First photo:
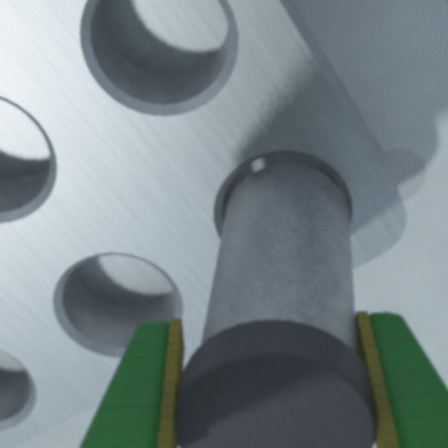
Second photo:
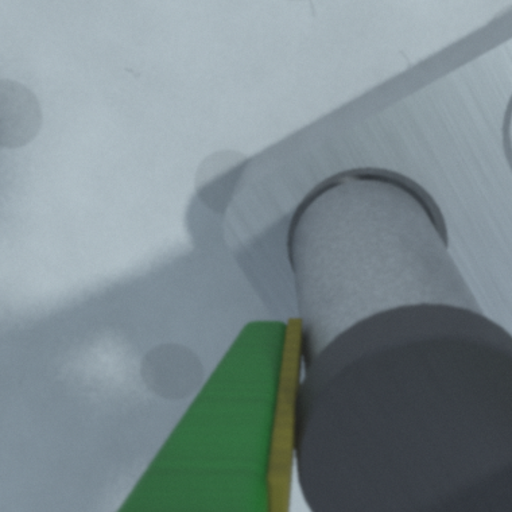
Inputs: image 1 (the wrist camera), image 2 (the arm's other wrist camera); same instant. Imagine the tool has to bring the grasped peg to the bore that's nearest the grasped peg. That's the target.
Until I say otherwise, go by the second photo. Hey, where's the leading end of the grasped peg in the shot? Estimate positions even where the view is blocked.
[363, 246]

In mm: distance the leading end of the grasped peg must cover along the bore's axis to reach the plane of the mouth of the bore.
1.4 mm

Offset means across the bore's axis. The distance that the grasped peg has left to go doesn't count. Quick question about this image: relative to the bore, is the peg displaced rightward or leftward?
It's displaced leftward.

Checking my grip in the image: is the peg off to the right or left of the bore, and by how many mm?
Left, 1.0 mm

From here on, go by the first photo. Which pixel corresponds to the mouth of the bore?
[282, 214]

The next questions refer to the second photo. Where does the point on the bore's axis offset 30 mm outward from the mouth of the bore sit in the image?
[373, 304]

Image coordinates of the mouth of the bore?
[367, 244]

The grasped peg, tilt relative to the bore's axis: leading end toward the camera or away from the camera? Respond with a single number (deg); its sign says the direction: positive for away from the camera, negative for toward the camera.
-0.9

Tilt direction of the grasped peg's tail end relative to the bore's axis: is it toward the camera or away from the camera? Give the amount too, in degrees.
Away, 0.9°

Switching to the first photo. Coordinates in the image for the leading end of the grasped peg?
[287, 217]

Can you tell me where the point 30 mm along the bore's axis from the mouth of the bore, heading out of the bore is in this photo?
[290, 282]

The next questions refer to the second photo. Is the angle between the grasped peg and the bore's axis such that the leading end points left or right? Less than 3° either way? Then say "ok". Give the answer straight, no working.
Left

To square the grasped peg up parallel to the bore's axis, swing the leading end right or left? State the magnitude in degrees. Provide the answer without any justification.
Right, 5.0°

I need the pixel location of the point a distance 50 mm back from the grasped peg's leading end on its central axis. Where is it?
[400, 362]

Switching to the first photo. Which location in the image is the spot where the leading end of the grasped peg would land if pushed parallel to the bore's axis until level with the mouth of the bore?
[287, 214]

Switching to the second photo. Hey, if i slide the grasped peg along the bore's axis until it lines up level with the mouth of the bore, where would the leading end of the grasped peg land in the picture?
[362, 244]

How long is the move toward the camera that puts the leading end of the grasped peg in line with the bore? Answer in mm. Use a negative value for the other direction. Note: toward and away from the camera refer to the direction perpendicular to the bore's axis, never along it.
-0.3
